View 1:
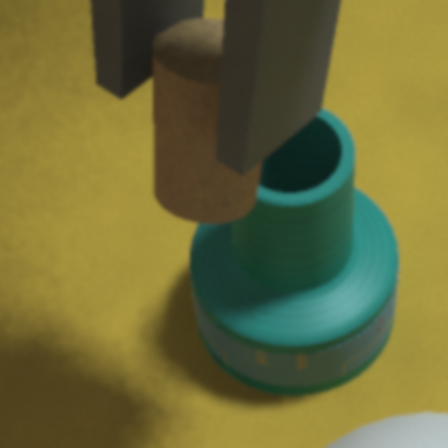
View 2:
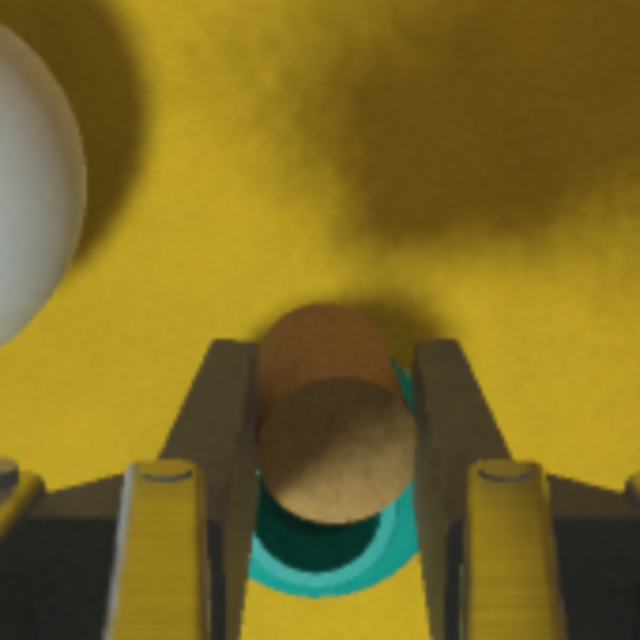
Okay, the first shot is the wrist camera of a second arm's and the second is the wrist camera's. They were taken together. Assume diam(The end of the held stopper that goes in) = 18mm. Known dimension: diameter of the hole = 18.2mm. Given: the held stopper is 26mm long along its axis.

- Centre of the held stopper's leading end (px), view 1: (205, 192)
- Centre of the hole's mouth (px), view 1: (290, 151)
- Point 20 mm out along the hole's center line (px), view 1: (287, 70)
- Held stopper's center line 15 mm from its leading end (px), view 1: (210, 112)
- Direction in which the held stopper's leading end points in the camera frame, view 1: [-0.10, 0.65, 0.75]
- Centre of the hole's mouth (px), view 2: (315, 509)
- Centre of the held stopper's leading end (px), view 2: (321, 363)
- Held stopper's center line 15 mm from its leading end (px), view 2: (330, 412)
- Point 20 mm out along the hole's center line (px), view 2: (313, 539)
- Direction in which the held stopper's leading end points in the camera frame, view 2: [-0.08, -0.36, 0.93]
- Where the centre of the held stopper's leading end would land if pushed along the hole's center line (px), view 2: (322, 356)
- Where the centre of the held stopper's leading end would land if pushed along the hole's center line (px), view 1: (209, 227)
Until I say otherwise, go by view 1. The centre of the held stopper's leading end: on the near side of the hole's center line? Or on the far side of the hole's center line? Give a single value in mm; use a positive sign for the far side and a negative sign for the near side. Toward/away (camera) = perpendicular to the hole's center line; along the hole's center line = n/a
-15.1
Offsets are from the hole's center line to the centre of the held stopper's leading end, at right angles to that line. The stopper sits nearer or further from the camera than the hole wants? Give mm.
Nearer, 15.1 mm.
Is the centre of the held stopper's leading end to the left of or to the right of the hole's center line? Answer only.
Left
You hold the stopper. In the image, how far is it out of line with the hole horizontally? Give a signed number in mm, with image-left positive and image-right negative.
+14.9 mm
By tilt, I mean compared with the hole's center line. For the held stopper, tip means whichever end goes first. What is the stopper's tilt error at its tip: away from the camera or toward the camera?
The tip is off by 17° toward the camera.
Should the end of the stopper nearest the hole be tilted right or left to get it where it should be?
right
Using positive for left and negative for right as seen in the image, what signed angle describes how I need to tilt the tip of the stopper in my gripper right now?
-8°
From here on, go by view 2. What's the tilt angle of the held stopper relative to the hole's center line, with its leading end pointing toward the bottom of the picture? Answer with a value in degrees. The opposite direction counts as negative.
-18
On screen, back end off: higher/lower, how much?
Lower, 18°
